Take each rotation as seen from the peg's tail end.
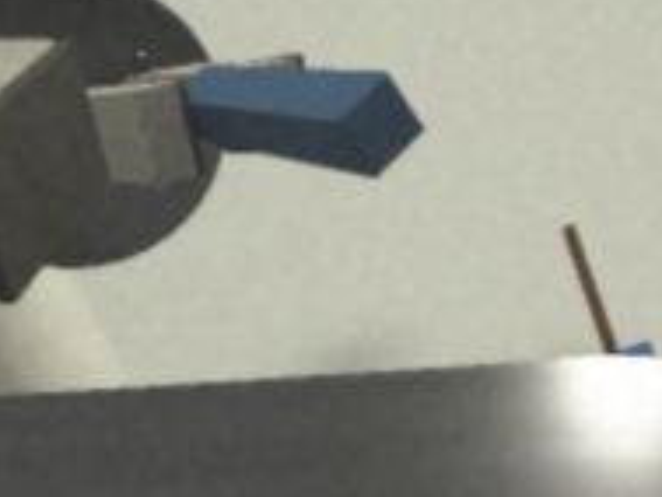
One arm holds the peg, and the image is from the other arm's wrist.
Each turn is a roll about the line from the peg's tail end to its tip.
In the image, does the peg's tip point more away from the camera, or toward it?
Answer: Toward

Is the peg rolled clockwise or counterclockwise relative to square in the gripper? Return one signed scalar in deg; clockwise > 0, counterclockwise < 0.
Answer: 28
